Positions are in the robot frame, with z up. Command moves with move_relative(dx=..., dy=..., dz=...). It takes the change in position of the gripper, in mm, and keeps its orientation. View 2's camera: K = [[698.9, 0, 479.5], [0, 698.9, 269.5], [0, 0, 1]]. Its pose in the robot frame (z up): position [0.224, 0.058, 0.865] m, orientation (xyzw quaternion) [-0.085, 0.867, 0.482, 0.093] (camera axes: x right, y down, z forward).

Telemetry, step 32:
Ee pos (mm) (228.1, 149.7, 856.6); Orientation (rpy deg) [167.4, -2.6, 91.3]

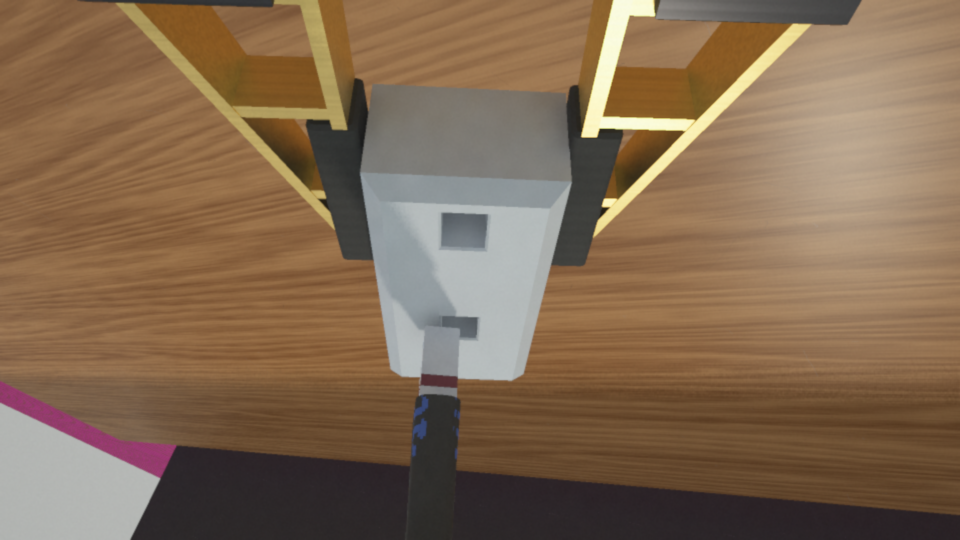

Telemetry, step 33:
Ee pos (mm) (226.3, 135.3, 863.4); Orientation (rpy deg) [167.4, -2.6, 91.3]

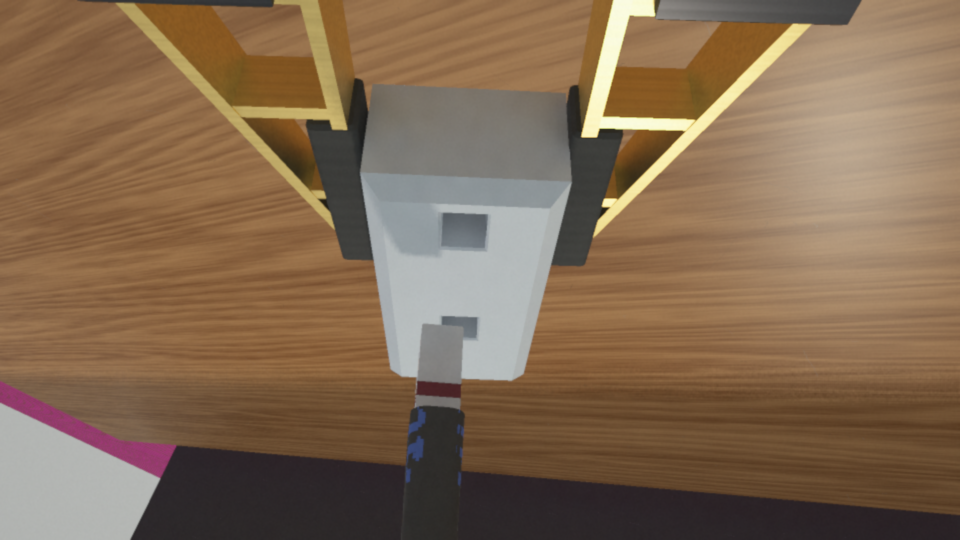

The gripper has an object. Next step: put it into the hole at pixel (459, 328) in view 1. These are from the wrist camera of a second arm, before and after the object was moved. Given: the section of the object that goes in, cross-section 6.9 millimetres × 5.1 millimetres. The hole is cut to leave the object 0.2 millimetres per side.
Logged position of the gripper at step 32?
(228.1, 149.7, 856.6)
